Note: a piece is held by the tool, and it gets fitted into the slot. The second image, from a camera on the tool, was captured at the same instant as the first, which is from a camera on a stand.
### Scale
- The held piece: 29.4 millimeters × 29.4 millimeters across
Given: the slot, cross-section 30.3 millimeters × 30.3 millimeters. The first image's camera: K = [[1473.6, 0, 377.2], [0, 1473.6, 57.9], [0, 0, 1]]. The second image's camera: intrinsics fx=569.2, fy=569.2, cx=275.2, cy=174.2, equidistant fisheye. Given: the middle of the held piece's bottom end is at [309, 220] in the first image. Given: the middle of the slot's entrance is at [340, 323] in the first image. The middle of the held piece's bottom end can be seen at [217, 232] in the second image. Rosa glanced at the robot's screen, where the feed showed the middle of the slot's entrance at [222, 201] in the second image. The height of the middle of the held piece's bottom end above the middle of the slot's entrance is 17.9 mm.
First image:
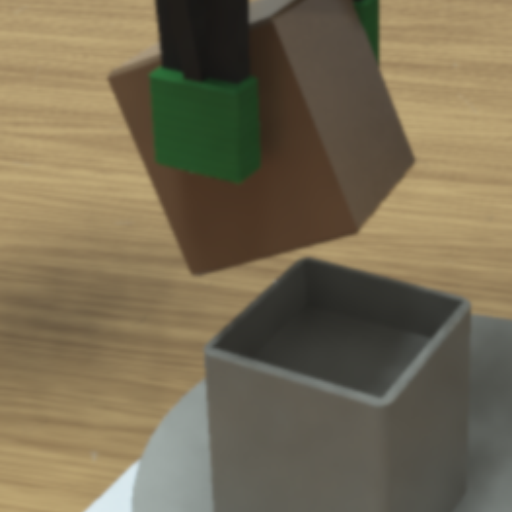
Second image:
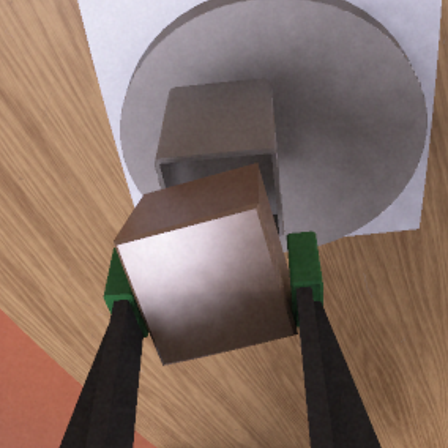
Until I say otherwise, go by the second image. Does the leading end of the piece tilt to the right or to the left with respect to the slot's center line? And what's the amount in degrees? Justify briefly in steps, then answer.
Leading end at [217, 232]
30 mm back along its center line: [208, 282]
If it were straight, that would be at [214, 328]
The difference has a component of 6.5 px to the left
At about 4.77 px/mm, that's 6.5 / 4.77 = 1.4 mm
Its back end leans asin(1.4 / 30) = 3° that way, so its leading end points to the right
=> right, 3°

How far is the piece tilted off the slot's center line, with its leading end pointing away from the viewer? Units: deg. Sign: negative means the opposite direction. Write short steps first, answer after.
If it were straight, the piece would be seen about 44° from end-on
It's seen about 20° from end-on
Its back end leans 44 - 20 = 24° toward the viewer, so its leading end points away from the viewer
=> 24

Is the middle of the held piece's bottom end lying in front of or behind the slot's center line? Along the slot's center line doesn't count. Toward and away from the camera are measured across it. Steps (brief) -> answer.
The second image: leading end at [217, 232], slot at [222, 201]
The first image: leading end at [309, 220], slot at [340, 323]
Let g be the gap along the axis, d the offset away from the second image's camera, and s the offset to the right in the second image
s ≈ -1.1 mm
In the second image it looks 7.9 mm out along the axis: 0.66 g + 0.75 d = 7.9
In the first image it looks 16.3 mm out along the axis: 0.84 g - 0.34 d + 0.43 s = 16.3
Solving: g = 17.9 mm, d = -5.2 mm
=> in front

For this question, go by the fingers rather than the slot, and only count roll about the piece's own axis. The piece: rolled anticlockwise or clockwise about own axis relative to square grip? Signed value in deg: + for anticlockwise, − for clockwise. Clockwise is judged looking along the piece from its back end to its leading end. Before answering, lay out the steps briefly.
Across its leading end, its midline runs from [165, 245] to [270, 217]
Square in the fingers, that would run from [163, 236] to [272, 227]
So it's rolled about 10° anticlockwise
=> 10

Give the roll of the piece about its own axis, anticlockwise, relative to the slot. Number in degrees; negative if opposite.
10

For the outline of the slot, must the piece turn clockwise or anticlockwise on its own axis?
clockwise

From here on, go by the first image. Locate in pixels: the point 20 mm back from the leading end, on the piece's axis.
[261, 105]

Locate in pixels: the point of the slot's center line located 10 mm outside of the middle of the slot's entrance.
[339, 270]

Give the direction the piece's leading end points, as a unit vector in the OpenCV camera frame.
[0.36, 0.92, 0.16]

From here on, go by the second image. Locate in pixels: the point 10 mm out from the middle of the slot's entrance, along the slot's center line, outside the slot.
[221, 225]

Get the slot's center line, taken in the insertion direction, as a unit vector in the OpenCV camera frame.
[-0.05, -0.62, 0.78]

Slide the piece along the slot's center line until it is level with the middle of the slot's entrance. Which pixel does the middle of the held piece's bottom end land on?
[219, 186]

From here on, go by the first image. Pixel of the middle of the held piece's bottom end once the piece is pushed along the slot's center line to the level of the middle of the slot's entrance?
[311, 316]

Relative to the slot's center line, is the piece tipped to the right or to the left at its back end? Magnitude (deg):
left, 20°

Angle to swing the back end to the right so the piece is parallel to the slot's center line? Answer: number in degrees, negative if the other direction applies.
20
